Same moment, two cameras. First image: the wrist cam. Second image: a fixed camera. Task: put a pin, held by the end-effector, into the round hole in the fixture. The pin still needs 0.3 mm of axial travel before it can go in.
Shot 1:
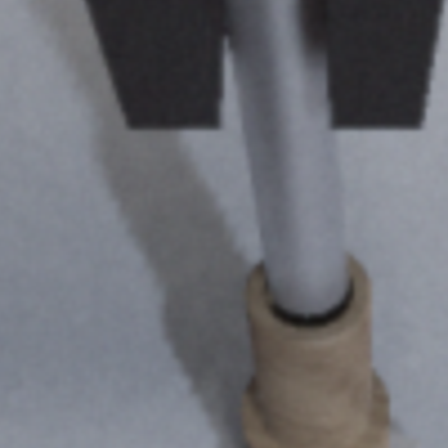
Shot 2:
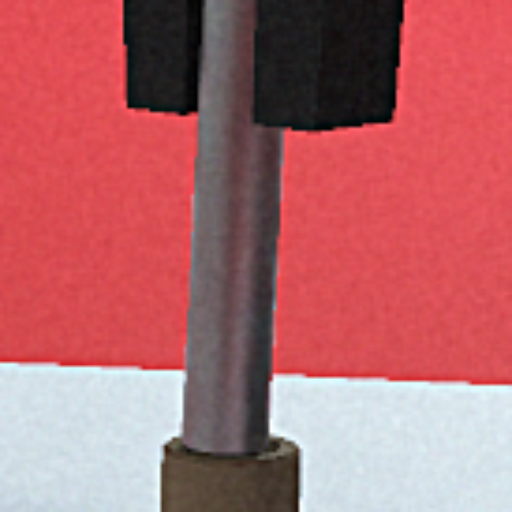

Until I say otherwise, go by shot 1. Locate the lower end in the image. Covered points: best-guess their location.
(308, 280)
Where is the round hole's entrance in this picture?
(308, 290)
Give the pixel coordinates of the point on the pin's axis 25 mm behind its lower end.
(282, 60)
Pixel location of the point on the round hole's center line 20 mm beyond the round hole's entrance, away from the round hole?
(298, 125)
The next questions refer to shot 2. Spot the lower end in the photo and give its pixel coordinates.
(224, 443)
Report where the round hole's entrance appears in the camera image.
(231, 444)
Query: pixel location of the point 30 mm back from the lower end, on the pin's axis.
(243, 67)
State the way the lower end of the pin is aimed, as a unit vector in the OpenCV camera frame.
[-0.05, 1.00, 0.07]
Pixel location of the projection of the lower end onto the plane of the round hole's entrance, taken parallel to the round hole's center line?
(224, 446)
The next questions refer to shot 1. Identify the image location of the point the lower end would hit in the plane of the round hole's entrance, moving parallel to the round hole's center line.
(308, 282)
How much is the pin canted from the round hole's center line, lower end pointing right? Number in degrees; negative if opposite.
2
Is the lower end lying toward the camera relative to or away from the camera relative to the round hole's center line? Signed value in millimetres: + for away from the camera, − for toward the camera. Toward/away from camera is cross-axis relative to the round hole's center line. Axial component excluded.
0.8
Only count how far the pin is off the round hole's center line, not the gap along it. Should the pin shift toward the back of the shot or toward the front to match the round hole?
Toward the front
